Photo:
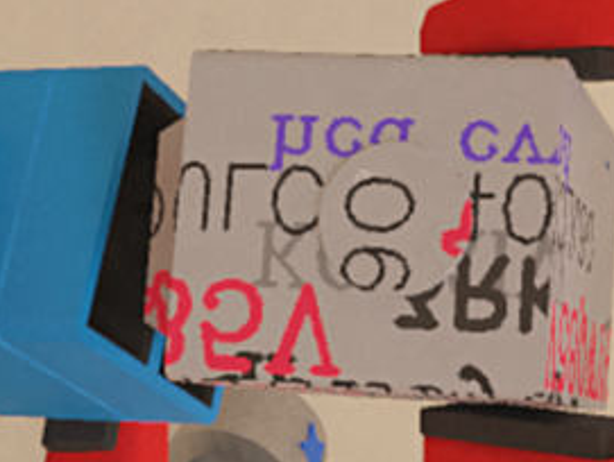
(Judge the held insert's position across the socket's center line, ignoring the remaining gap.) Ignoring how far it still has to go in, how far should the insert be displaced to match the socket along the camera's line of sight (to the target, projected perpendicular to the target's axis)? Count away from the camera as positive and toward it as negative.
+3 mm

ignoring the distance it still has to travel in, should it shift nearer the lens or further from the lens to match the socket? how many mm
further from the lens, 3 mm

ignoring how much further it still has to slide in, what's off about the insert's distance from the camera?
it's too close

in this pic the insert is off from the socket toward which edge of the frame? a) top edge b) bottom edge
a

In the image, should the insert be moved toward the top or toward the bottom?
Bottom

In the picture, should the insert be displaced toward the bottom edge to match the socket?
Yes

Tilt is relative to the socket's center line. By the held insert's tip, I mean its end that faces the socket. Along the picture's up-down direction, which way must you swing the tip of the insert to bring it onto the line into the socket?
Downward

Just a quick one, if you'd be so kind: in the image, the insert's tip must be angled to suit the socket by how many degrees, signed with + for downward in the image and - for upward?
+2°

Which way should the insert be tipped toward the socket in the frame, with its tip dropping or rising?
dropping

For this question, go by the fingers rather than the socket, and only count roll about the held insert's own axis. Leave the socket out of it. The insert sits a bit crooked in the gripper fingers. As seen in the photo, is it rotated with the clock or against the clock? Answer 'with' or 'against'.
with

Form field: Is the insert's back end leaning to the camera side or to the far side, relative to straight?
The back end leans 10° to the far side.

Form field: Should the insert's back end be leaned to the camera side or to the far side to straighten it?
The back end should be leaned 10° to the camera side.

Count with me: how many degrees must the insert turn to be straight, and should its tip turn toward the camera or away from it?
10 degrees, away from the camera.

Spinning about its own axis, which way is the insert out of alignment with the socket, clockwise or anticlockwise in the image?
It's out anticlockwise.

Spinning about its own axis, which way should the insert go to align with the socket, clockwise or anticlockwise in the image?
It should go clockwise.

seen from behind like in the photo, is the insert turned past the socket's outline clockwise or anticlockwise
anticlockwise
